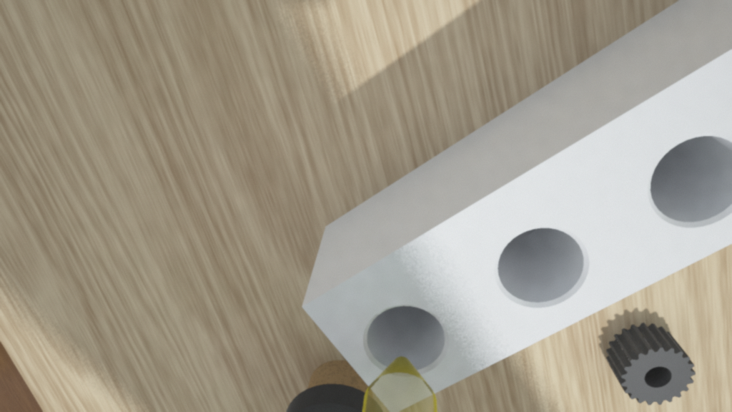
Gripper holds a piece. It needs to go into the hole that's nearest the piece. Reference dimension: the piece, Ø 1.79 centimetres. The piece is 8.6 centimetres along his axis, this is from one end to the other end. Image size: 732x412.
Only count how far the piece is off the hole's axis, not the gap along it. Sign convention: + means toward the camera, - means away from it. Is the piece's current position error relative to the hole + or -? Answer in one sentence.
The error is -.
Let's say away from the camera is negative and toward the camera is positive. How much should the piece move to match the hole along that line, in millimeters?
+6 mm
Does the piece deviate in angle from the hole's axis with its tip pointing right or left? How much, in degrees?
right, 2 degrees
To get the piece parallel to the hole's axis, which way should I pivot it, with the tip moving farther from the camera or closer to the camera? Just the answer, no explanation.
closer
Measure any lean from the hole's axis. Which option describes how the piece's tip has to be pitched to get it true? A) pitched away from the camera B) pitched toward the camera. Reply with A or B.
B
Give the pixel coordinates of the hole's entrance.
(405, 341)
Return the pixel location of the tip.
(401, 363)
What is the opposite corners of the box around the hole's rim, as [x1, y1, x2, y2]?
[366, 308, 445, 373]
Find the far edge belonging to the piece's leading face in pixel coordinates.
(402, 370)
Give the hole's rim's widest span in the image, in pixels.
79 px
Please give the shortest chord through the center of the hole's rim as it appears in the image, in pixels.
65 px
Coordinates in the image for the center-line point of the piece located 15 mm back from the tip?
(400, 400)
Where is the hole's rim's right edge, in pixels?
(445, 341)
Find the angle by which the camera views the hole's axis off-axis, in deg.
36 degrees
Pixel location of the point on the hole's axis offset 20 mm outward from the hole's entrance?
(407, 392)
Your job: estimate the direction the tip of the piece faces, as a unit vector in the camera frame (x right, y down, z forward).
[0.10, -0.34, 0.93]
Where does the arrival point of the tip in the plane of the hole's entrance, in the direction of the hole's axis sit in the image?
(401, 358)
